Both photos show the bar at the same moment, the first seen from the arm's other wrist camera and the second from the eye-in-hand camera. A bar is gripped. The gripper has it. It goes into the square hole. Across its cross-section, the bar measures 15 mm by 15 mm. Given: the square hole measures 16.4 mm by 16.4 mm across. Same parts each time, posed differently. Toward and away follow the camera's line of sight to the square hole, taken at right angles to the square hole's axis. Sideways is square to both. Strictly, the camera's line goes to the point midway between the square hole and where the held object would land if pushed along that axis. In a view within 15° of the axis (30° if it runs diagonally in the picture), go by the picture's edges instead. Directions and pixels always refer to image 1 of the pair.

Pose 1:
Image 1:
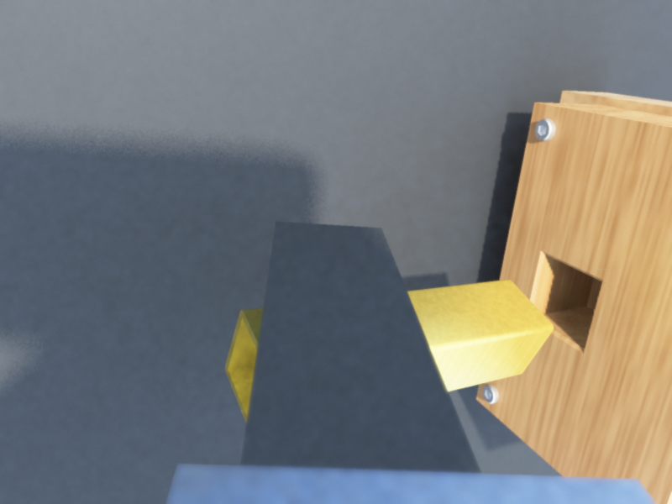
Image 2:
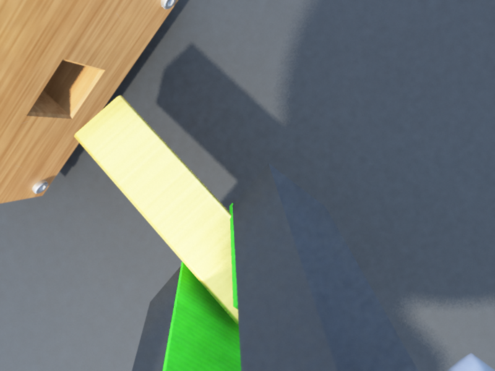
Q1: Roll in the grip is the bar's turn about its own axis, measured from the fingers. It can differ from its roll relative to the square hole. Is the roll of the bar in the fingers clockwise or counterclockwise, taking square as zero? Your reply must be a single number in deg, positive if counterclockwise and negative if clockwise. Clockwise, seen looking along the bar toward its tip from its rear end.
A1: -19
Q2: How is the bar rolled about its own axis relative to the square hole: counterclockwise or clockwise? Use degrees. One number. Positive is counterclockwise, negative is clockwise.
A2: -19
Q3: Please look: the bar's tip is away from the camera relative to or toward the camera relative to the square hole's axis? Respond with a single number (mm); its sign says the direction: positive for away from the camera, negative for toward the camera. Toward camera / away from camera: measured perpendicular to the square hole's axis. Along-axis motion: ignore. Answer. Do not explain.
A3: -2
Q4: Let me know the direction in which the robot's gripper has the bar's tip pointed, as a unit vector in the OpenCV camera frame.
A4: [0.86, -0.05, 0.51]

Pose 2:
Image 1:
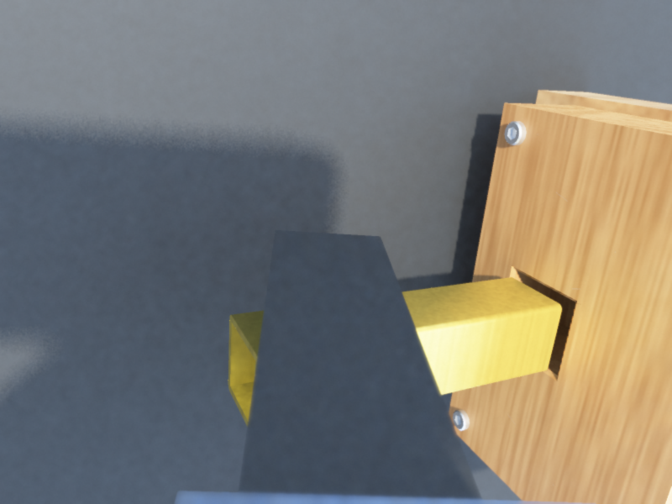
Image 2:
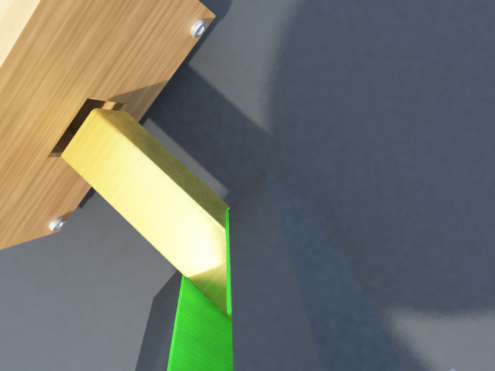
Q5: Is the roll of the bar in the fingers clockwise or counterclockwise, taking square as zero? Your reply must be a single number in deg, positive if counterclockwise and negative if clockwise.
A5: 0
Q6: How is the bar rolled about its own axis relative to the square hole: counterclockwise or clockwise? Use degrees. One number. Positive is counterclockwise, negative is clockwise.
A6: 0
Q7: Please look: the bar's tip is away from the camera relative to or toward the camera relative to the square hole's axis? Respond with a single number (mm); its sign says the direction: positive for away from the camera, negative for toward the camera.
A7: 0
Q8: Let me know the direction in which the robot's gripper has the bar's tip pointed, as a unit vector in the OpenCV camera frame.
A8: [0.90, -0.08, 0.42]

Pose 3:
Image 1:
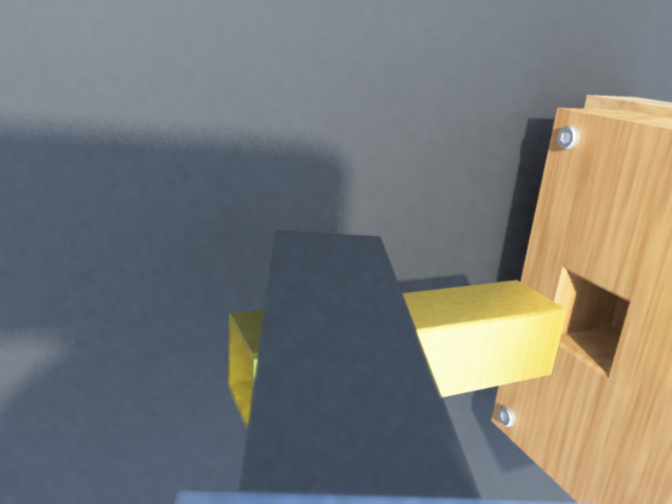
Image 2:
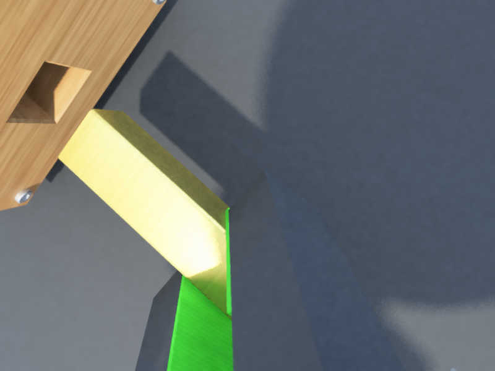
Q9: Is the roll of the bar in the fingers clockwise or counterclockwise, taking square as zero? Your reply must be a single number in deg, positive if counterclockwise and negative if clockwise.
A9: 0
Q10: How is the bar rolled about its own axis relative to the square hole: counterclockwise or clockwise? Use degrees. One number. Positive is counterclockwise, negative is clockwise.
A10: 0
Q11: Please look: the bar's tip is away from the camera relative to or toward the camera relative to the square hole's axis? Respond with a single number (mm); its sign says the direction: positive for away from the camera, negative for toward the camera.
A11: 0
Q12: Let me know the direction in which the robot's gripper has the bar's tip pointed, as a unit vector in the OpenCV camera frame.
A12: [0.92, -0.07, 0.40]

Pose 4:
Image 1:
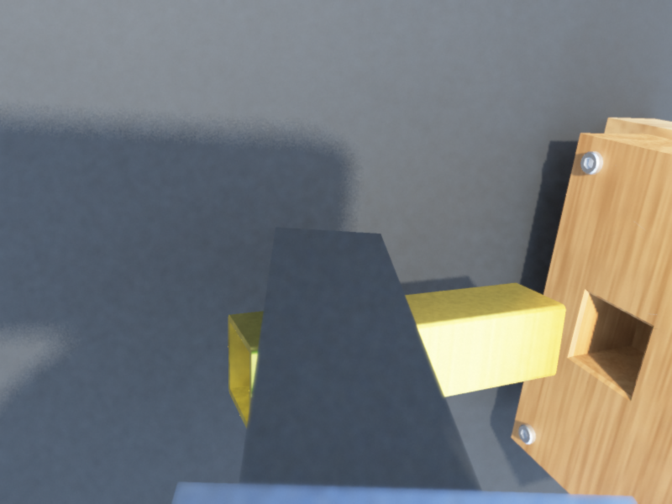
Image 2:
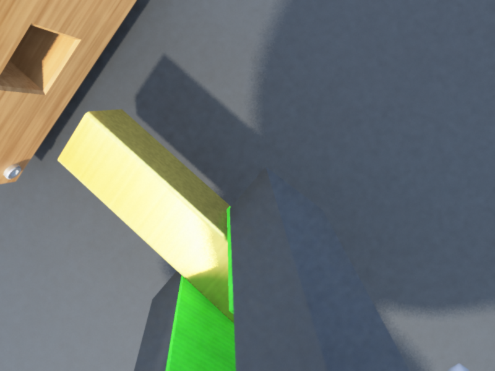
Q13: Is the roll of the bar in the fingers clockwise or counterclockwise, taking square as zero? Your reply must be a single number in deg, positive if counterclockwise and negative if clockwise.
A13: 6
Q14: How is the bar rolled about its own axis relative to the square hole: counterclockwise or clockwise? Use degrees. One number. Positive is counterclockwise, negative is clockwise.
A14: 6
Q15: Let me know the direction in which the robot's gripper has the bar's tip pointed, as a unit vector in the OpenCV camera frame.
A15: [0.92, -0.06, 0.39]

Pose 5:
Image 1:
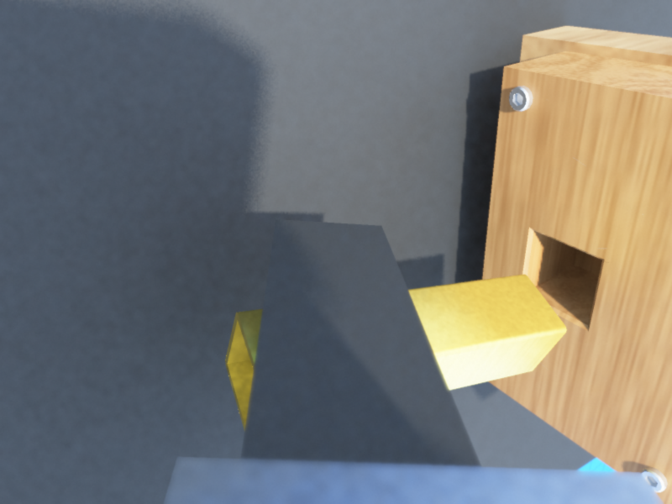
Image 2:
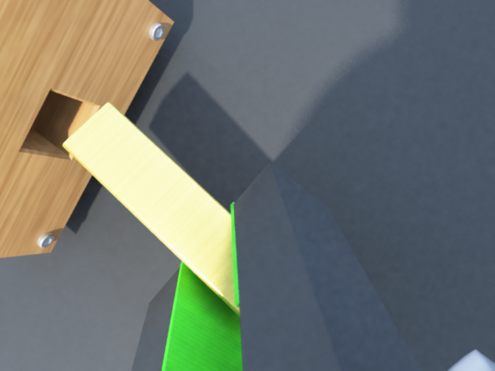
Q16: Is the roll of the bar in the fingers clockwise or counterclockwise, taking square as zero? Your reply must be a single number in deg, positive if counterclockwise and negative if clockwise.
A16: -25
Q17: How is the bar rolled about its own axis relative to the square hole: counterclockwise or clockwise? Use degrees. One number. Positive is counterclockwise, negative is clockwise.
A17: -21
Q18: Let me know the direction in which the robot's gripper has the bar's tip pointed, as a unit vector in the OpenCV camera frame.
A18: [0.90, -0.08, 0.42]
